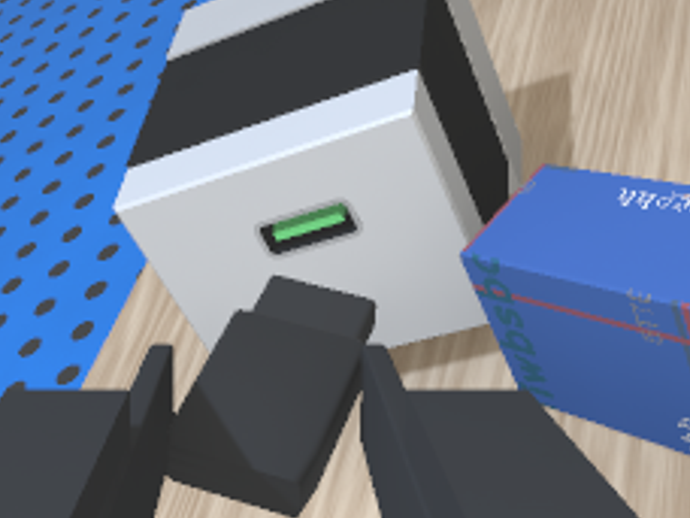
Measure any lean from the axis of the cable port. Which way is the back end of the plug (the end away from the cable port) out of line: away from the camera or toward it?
Away from the camera

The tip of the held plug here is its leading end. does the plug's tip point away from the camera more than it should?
no

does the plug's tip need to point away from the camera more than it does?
yes

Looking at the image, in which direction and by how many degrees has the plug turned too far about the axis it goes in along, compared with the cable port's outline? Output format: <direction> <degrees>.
clockwise 26.0

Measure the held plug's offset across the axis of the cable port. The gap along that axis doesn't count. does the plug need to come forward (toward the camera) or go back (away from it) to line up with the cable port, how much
back, 14.4 mm

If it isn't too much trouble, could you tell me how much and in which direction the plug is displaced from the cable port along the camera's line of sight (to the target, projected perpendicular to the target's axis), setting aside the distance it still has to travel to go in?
14.4 mm toward the camera

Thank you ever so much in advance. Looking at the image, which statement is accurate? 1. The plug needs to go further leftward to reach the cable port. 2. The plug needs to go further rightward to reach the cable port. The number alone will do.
1

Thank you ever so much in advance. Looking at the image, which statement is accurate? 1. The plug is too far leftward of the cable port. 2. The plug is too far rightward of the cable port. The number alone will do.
2

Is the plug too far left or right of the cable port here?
right

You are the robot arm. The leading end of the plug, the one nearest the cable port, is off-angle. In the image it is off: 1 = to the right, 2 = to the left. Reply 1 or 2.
1

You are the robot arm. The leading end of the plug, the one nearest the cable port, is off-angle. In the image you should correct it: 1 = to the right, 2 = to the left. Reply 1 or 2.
2
